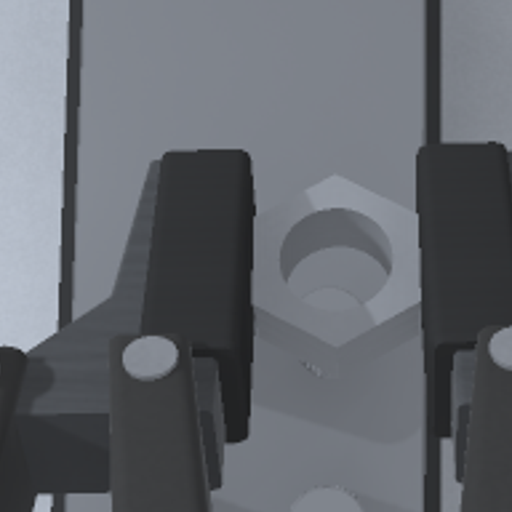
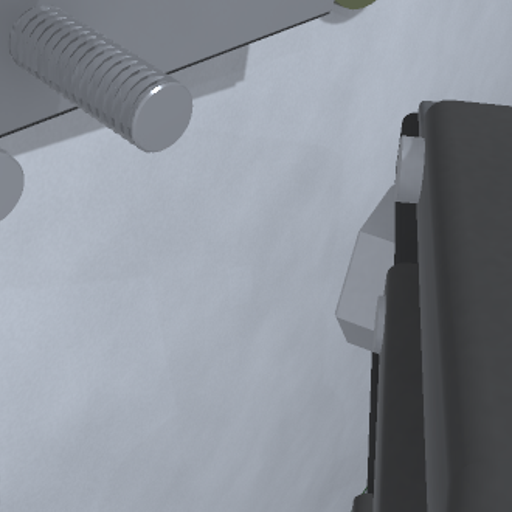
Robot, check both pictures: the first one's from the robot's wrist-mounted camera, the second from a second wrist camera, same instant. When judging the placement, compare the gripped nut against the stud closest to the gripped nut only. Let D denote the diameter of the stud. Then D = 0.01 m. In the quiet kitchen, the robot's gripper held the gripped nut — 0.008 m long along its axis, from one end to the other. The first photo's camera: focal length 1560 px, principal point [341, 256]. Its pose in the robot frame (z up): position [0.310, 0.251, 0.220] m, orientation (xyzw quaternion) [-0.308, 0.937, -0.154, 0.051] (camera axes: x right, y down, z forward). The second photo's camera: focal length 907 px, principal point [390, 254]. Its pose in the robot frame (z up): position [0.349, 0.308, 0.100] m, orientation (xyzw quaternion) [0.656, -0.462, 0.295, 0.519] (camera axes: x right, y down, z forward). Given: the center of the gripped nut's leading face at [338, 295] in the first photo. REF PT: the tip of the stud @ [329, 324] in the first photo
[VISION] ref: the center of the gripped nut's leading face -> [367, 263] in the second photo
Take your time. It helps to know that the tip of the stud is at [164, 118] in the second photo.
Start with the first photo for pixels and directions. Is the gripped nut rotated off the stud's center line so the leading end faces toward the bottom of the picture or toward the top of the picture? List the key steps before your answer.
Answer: Leading end at [338, 295]
10 mm back along its center line: [335, 251]
If it were straight, that would be at [338, 282]
The difference has a component of 31.5 px toward the top of the picture
At about 10.44 px/mm, that's 31.5 / 10.44 = 3.0 mm
Its back end leans asin(3.0 / 10) = 17° that way, so its leading end points toward the bottom of the picture
Answer: Down
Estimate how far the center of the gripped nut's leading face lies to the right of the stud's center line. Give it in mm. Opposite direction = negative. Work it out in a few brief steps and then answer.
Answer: Leading end at [338, 295], stud at [329, 324]
Gap along the axis ≈ 34.2 mm
Pushed straight on, it lands at [339, 328]
Its miss has a component of 10.5 px to the right
Scale that way ≈ 8.15 px/mm
Offset = 10.5 / 8.15 = 1.3 mm
Answer: 1.3
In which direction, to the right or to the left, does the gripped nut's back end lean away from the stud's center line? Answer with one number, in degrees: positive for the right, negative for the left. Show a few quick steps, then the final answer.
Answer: Leading end at [338, 295]
10 mm back along its center line: [335, 251]
If it were straight, that would be at [338, 282]
The difference has a component of 2.6 px to the left
At about 10.54 px/mm, that's 2.6 / 10.54 = 0.2 mm
Its back end leans asin(0.2 / 10) = 1° that way, so its leading end points to the right
Answer: -1
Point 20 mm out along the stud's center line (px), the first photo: [327, 306]
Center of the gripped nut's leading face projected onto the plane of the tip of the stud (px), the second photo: [161, 128]
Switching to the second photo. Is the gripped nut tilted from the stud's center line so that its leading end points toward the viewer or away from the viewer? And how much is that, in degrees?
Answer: 11° toward
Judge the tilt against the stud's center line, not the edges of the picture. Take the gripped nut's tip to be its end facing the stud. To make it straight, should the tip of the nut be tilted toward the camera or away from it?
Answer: The tip should be tilted 11° away from the camera.
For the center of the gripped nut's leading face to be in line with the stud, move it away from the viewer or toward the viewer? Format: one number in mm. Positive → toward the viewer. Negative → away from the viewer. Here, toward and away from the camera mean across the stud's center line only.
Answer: 0.6
